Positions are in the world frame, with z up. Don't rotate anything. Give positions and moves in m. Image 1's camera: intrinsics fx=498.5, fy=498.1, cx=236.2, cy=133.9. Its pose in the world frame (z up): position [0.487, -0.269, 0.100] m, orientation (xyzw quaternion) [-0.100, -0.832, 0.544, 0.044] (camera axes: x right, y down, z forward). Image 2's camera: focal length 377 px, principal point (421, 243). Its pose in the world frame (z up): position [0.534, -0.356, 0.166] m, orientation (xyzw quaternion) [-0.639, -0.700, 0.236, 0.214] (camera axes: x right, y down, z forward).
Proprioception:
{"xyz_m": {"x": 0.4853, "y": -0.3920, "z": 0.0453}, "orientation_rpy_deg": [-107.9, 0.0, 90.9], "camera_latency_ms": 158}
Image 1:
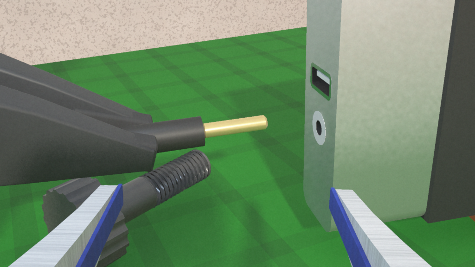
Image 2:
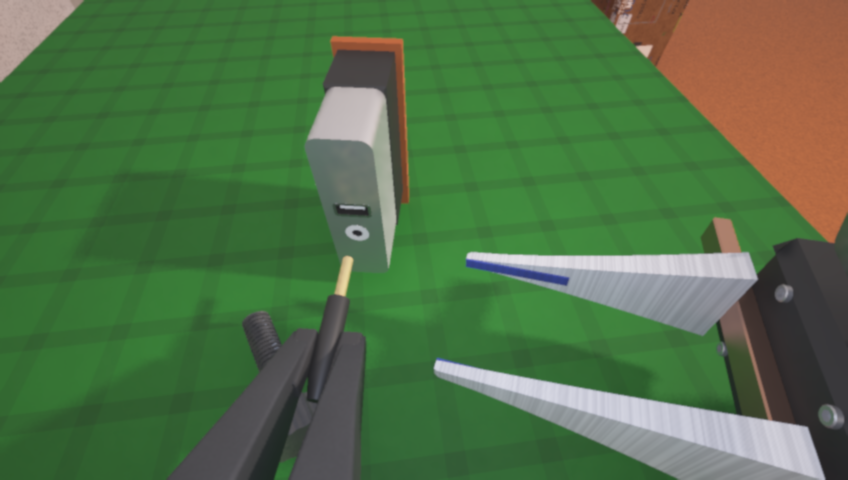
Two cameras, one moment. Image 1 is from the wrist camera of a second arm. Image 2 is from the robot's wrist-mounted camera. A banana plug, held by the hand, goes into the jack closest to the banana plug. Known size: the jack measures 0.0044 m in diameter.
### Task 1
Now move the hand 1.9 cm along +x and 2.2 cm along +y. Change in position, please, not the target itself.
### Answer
{"x": 0.0190, "y": 0.0220, "z": 0.0000}
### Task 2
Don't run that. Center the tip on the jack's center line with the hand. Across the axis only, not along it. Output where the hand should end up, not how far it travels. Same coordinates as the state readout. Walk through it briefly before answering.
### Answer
Now at {"x": 0.4853, "y": -0.3920, "z": 0.0453}
Move by {"x": 0.0000, "y": 0.0001, "z": -0.0038}
x: 0.4853 + 0.0000 = 0.4853
y: -0.3920 + 0.0001 = -0.3919
z: 0.0453 - 0.0038 = 0.0415
Answer: {"x": 0.4853, "y": -0.3919, "z": 0.0415}
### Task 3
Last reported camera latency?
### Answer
158 ms
